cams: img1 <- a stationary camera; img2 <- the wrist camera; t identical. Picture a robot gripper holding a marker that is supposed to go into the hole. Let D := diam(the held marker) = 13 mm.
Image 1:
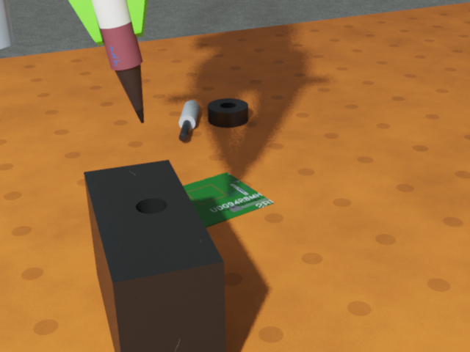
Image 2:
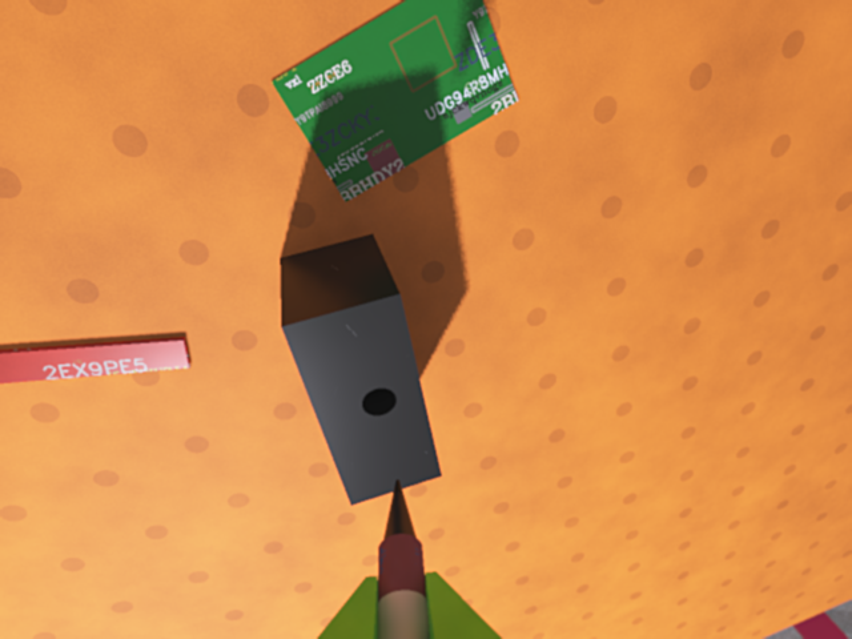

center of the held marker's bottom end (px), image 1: [142, 122]
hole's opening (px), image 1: [151, 205]
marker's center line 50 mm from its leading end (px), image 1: [110, 4]
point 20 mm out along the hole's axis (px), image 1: [148, 165]
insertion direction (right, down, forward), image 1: [0.01, 0.89, 0.45]
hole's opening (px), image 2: [379, 402]
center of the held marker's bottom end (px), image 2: [397, 480]
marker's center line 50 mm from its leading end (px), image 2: [403, 635]
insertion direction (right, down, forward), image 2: [-0.25, -0.49, 0.84]
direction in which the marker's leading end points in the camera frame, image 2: [-0.08, -0.50, 0.86]
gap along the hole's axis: 40.4 mm
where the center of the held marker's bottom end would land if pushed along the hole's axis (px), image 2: [377, 404]
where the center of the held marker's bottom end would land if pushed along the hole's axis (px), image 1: [149, 207]

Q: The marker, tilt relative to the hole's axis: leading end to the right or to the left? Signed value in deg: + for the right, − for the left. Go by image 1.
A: 10

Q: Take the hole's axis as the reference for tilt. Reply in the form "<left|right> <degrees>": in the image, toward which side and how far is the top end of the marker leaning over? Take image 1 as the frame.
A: left 10

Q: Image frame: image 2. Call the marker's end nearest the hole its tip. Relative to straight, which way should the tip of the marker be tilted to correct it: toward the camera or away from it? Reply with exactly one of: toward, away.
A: toward

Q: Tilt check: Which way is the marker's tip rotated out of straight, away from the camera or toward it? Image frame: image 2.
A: The tip is rotated 2° away from the camera.
